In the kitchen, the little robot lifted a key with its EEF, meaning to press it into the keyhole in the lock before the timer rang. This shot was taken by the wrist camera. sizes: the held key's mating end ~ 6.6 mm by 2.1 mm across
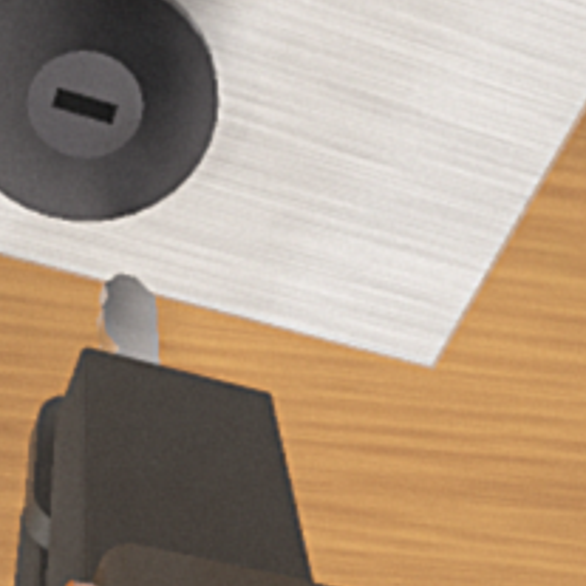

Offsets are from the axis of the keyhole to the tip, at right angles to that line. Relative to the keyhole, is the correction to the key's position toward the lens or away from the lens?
Toward the lens
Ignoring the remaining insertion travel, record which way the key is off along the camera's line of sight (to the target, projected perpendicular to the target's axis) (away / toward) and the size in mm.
Away, 18.0 mm
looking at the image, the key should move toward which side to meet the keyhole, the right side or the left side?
the left side
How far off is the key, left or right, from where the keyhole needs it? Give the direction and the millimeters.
4.5 mm right
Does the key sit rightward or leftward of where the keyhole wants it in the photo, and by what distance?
Rightward, 4.5 mm
